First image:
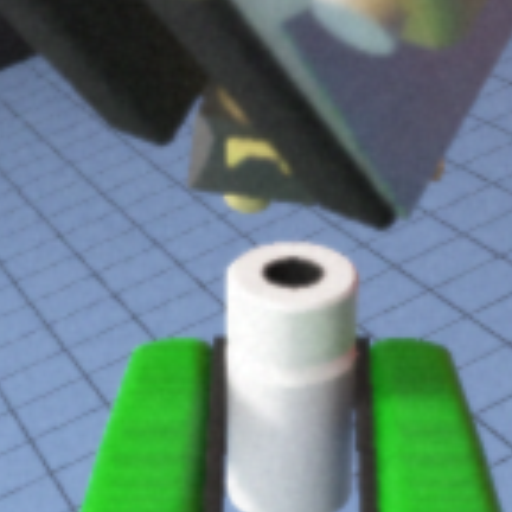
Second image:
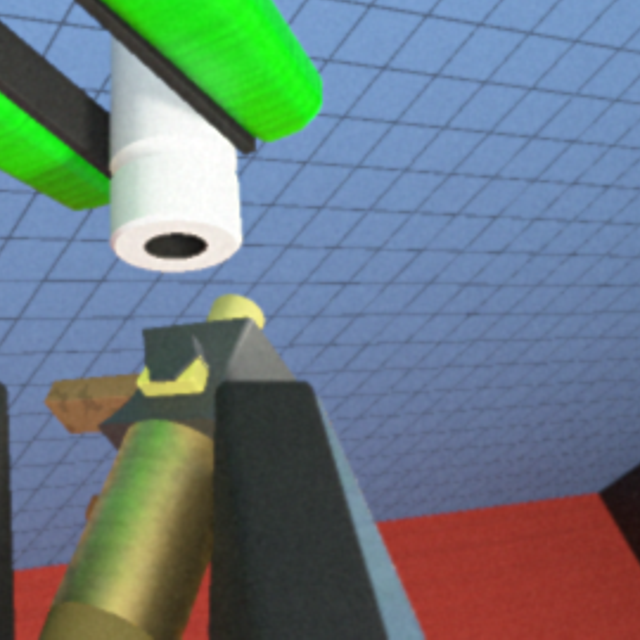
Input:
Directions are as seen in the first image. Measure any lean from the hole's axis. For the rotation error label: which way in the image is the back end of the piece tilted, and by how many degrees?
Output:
Right, 8°
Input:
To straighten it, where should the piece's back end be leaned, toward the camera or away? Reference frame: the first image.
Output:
It should be leaned away from the camera.
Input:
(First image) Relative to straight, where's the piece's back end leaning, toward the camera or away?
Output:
It's leaning toward the camera.
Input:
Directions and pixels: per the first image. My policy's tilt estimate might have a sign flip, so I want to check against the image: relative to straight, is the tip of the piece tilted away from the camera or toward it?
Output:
The tip is tilted away from the camera.
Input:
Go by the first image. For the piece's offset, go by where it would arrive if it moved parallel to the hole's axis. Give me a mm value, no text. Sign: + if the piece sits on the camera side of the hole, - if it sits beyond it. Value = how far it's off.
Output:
-3.2
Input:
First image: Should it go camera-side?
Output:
Yes.
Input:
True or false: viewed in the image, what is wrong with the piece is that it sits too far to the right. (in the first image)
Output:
False
